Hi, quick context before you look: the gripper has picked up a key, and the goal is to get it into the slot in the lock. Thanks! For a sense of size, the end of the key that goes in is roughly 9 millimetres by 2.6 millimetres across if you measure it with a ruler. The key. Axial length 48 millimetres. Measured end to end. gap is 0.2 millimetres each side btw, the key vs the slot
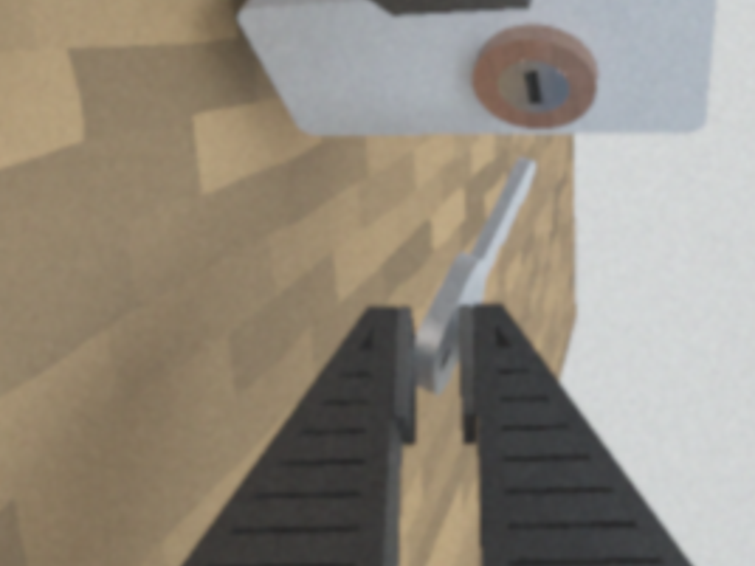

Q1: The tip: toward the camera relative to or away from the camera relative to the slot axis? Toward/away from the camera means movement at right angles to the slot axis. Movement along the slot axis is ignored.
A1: away
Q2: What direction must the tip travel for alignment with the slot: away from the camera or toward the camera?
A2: toward
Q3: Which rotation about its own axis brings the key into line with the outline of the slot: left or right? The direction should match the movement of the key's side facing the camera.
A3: left
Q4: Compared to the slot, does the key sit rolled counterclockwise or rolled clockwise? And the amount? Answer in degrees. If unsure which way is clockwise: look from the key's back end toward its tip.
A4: clockwise, 11.1 degrees
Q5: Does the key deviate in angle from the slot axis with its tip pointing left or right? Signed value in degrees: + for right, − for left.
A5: 13.2
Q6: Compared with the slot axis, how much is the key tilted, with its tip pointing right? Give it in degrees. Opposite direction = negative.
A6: 13.2
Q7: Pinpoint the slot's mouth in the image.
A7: (533, 87)
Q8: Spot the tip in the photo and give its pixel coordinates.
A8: (528, 164)
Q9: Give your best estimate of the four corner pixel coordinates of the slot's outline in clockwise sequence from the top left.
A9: (522, 71), (537, 70), (543, 103), (528, 103)
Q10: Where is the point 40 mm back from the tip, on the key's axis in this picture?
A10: (445, 335)
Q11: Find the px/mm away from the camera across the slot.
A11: 3.4
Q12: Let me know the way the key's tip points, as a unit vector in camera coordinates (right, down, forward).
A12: [0.41, -0.71, 0.58]
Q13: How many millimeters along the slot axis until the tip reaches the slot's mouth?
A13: 16.6 mm
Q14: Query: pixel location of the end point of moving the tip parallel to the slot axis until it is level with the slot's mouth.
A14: (537, 104)
